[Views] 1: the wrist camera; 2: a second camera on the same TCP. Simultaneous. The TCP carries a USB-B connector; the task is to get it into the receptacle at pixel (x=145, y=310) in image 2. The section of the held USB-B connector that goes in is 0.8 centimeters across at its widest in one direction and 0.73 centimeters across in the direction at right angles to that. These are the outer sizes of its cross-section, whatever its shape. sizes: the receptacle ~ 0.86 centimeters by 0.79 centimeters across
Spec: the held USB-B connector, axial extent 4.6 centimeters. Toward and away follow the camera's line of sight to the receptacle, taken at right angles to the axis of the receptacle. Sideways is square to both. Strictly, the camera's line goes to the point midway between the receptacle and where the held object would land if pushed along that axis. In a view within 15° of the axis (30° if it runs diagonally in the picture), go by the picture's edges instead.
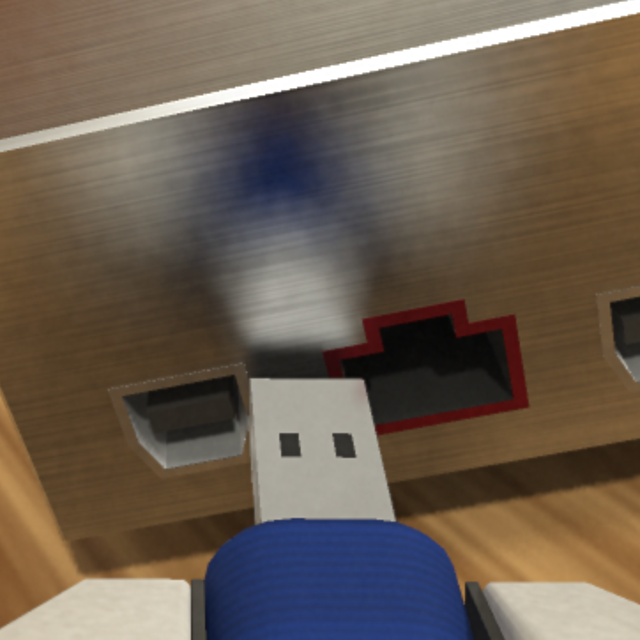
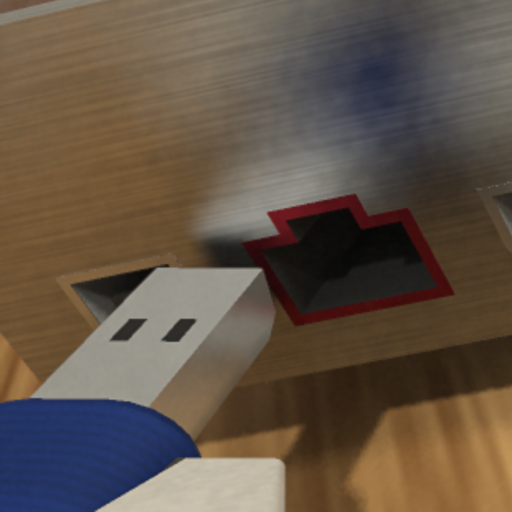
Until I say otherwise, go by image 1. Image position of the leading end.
(303, 415)
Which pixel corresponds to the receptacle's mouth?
(191, 424)
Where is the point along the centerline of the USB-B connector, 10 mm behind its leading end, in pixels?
(322, 548)
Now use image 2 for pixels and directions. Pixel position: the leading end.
(224, 302)
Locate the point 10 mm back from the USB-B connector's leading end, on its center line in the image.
(119, 426)
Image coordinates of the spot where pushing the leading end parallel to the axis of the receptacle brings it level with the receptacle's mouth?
(238, 284)
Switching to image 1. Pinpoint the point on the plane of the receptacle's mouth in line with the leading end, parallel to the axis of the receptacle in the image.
(301, 396)
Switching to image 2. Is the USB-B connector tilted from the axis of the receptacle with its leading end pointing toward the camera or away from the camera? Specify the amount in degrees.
0°
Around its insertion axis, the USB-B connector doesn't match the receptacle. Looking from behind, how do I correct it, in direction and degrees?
Counter-clockwise by 15°
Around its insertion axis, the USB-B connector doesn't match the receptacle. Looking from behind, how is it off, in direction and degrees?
Clockwise by 15°
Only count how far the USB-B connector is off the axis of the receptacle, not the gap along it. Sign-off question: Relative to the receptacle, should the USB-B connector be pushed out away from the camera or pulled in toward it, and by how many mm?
Out away from the camera, 7.6 mm
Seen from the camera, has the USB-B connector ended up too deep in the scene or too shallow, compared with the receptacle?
Too shallow
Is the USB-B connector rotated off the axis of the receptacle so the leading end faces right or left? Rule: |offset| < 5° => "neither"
neither
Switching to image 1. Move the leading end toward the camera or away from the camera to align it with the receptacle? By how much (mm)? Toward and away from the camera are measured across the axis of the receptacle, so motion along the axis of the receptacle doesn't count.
away, 2.1 mm
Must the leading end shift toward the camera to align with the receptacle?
no
